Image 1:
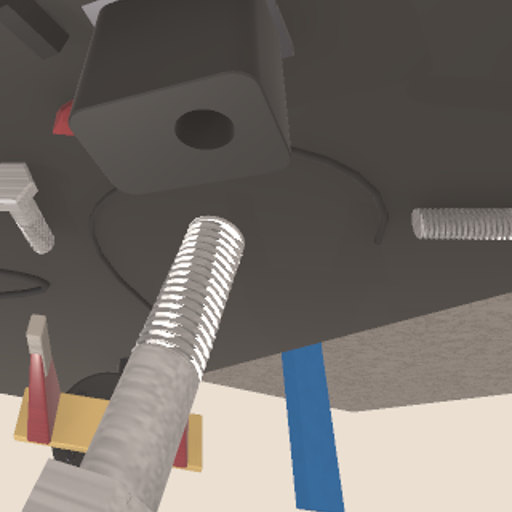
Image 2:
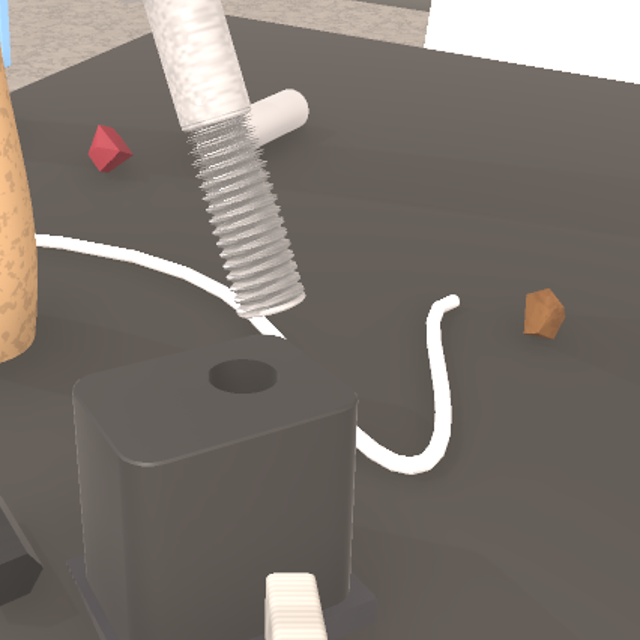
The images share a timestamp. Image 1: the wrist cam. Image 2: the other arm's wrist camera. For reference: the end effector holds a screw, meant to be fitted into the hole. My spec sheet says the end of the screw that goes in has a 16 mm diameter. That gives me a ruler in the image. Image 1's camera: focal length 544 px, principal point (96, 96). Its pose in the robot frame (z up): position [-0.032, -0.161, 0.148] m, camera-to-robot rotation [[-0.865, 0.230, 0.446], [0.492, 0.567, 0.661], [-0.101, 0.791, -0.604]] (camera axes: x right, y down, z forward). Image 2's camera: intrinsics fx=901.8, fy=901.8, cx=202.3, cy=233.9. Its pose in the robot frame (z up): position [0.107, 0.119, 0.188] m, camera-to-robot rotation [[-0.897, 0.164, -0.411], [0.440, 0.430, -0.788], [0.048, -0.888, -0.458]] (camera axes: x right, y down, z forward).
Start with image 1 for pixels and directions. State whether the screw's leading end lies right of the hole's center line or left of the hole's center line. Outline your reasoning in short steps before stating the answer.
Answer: Tip at (216, 236), hole at (204, 130)
Gap along the axis ≈ 25.1 mm
Pushed straight in, it lands at (218, 165)
Its miss has a component of 15.3 px right
Scale that way ≈ 3.41 px/mm
Offset = 15.3 / 3.41 = 4.5 mm
So: Right

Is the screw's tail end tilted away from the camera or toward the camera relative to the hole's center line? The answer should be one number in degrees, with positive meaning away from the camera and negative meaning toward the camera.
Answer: -13

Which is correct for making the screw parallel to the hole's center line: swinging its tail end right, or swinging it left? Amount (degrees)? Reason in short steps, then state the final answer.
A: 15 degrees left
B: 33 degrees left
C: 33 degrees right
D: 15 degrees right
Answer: Tip at (216, 236)
50 mm back along its center line: (152, 400)
If it were straight, that would be at (212, 442)
The difference has a component of 61.3 px left
At about 4.87 px/mm, that's 61.3 / 4.87 = 12.6 mm
Its tail end leans asin(12.6 / 50) = 15° that way, so its tip points right
So: D

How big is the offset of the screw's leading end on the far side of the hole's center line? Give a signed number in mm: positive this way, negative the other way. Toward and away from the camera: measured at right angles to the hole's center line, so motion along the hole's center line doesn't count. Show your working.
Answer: Image 1: tip at (216, 236), hole at (204, 130)
Image 2: tip at (272, 306), hole at (242, 375)
Let g be the gap along the axis, d the offset away from image 1's camera, and s the offset to the right in image 1
s ≈ 4.5 mm
In image 1 it looks 29.1 mm out along the axis: 0.74 g + 0.67 d - 0.01 s = 29.1
In image 2 it looks 15.0 mm out along the axis: 0.88 g - 0.47 d + 0.06 s = 15.0
Solving: g = 25.1 mm, d = 15.7 mm
So: 15.7
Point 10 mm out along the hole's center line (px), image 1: (203, 156)
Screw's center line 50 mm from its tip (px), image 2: (206, 83)
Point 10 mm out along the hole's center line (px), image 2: (242, 338)
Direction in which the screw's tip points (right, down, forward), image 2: [0.29, 0.95, 0.12]
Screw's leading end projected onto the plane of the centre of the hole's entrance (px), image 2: (271, 407)

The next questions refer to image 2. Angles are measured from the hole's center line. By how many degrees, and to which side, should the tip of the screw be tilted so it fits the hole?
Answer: 16° to the left

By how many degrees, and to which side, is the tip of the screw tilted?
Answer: 16° to the right
